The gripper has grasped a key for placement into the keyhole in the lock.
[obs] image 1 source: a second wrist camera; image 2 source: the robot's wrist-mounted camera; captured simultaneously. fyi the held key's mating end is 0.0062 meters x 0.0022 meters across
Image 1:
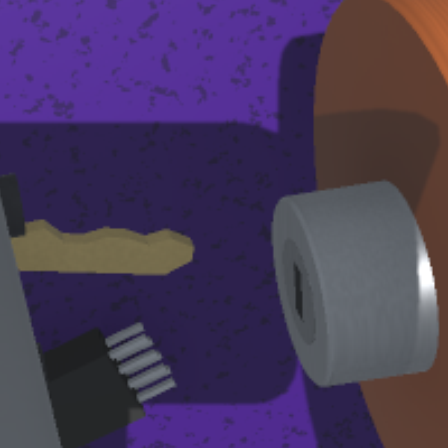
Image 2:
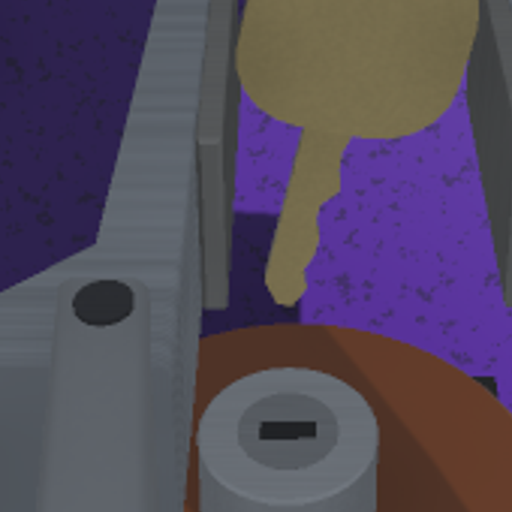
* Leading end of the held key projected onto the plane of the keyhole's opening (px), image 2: (285,356)
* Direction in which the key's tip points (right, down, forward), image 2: [-0.22, 0.88, 0.43]
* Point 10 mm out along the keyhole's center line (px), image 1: (210,305)

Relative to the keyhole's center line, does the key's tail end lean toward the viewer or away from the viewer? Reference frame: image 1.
Toward

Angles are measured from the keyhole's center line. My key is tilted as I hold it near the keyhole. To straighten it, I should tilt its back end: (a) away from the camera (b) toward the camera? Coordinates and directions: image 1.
a
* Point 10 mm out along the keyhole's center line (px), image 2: (287,367)
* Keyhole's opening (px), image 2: (288,430)
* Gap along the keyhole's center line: 9.3 mm
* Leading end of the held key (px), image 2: (284,299)
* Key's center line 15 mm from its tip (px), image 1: (68,245)
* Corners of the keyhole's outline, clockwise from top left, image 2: (259,421), (316,421), (316,439), (259,439)
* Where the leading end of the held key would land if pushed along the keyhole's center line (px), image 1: (267,236)

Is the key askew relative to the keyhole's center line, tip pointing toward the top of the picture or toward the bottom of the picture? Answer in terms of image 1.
Down

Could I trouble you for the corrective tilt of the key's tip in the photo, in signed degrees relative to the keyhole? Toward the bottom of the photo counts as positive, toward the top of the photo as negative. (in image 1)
-10.6°
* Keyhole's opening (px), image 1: (298,291)
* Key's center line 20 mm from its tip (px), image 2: (319,168)

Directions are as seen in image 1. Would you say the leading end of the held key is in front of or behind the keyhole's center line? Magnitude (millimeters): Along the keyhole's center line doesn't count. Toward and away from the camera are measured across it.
Behind, 10.5 mm

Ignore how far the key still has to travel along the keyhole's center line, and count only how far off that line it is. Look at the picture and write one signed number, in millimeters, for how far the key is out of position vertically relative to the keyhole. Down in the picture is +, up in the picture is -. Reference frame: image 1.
-6.8 mm

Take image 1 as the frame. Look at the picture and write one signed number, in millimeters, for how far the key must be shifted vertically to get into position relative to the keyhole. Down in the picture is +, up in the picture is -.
+6.8 mm
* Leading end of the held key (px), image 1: (190,249)
